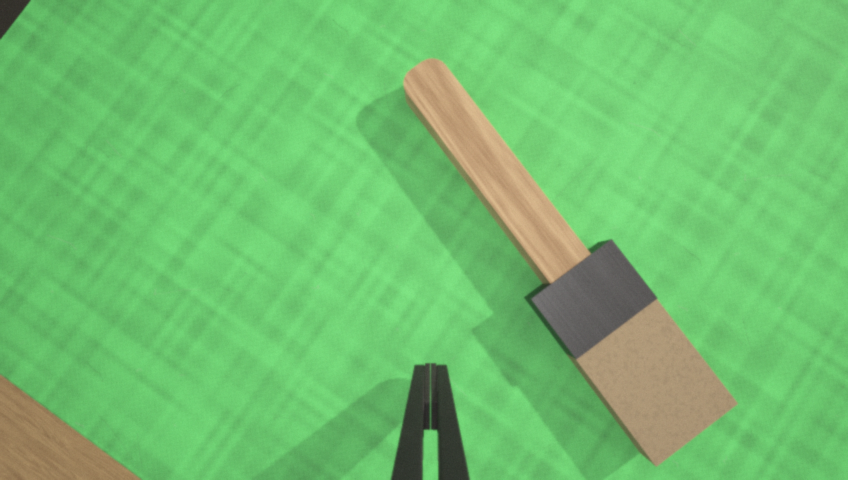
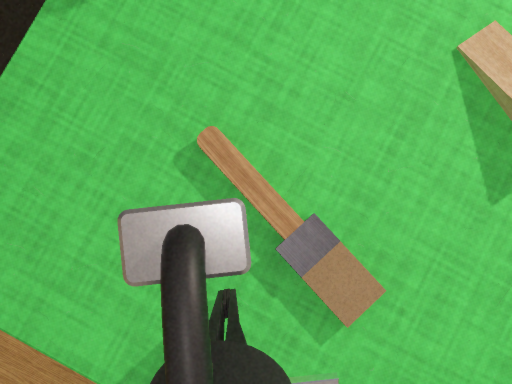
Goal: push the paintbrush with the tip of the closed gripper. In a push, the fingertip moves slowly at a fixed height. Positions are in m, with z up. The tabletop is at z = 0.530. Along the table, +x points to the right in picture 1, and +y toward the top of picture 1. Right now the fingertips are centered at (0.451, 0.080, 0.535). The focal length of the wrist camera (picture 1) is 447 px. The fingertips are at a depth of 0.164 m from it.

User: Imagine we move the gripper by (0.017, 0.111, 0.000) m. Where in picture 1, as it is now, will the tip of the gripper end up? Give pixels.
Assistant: (475, 82)

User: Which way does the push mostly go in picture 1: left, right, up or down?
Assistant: up

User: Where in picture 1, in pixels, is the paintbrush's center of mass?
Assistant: (566, 269)

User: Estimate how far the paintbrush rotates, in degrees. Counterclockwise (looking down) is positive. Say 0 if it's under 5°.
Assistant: -16

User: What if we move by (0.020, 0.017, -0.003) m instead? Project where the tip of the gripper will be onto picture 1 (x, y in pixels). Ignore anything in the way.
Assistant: (483, 328)
